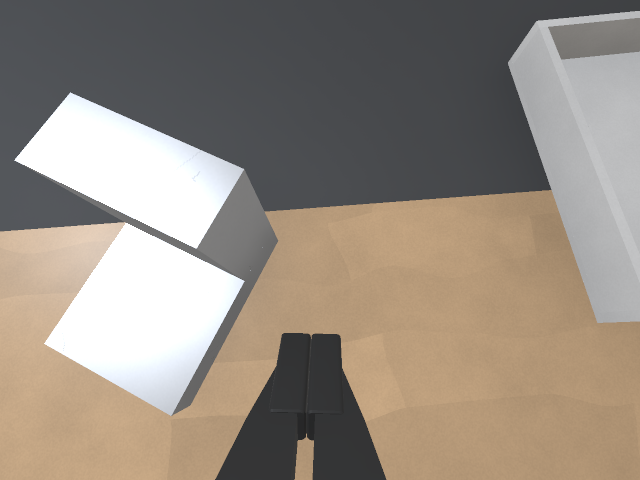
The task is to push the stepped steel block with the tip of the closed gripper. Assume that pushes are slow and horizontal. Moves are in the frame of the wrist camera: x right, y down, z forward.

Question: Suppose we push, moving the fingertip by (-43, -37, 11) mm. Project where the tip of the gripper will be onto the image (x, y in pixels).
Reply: (206, 246)

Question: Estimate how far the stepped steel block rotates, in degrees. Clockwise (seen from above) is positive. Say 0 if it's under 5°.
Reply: -16
